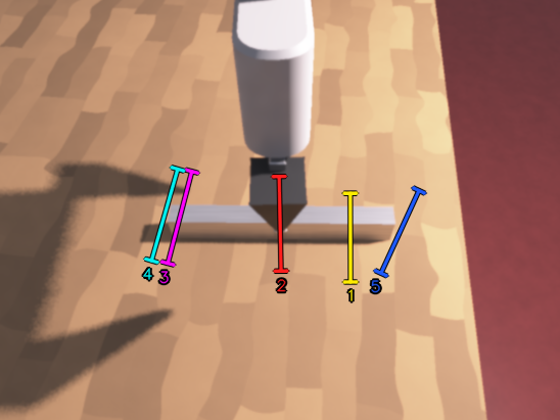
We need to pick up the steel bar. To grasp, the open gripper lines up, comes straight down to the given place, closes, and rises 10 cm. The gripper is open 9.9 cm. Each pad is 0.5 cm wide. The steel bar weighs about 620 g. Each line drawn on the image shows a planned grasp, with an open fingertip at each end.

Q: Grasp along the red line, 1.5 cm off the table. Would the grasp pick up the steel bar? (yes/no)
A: yes
